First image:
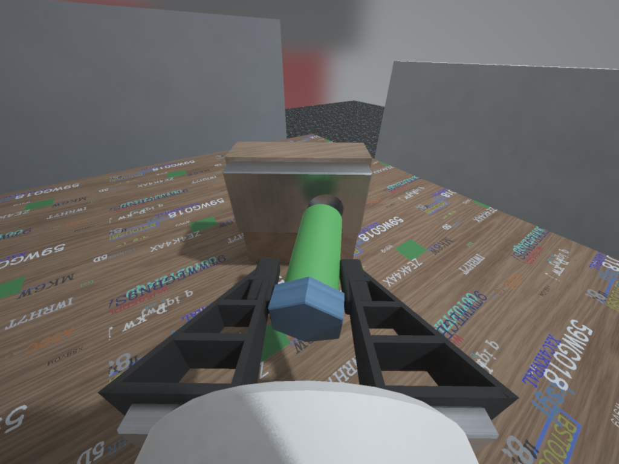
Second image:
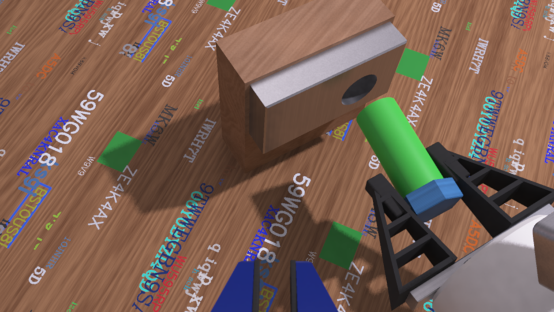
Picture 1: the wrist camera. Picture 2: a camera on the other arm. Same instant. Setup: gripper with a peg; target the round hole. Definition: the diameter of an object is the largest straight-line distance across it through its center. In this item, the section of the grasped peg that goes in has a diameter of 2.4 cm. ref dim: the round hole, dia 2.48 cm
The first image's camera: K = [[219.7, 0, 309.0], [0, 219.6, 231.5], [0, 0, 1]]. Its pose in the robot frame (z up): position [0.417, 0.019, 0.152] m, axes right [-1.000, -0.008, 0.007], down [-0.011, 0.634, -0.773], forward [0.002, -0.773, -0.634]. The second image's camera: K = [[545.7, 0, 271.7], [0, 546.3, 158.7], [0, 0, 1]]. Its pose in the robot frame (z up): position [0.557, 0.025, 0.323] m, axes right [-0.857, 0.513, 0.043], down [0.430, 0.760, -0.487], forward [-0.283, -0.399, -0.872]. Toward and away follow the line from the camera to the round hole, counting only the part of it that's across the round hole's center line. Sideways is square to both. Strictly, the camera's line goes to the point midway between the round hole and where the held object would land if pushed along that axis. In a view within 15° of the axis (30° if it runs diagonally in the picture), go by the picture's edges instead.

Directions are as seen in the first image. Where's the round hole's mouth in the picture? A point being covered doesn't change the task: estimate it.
[325, 210]
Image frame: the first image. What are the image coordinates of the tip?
[321, 220]
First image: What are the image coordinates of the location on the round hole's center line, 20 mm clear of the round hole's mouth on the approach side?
[326, 228]
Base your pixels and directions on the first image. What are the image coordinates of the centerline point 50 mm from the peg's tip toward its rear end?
[310, 292]
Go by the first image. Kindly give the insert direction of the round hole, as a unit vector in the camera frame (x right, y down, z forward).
[0.01, -0.63, 0.77]
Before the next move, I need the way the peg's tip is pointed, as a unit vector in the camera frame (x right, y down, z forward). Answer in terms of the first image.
[0.14, -0.65, 0.75]
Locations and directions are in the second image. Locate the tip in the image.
[375, 111]
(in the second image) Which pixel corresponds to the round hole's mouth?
[359, 90]
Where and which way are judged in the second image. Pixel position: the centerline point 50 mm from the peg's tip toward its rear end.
[421, 187]
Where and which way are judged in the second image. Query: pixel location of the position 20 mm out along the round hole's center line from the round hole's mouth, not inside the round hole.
[379, 115]
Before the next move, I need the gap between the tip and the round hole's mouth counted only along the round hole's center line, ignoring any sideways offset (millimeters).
19 mm
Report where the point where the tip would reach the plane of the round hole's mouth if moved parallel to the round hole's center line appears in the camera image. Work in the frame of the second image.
[356, 87]
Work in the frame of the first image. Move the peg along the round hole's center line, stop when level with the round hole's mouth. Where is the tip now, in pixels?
[320, 204]
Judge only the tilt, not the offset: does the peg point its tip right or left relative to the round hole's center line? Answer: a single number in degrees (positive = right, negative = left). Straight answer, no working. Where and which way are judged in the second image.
7
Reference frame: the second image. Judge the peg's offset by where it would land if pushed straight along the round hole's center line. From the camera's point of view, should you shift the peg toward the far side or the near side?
The far side
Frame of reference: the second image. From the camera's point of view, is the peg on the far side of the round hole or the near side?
The near side
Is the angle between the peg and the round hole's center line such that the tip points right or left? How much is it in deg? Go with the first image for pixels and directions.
right, 8°
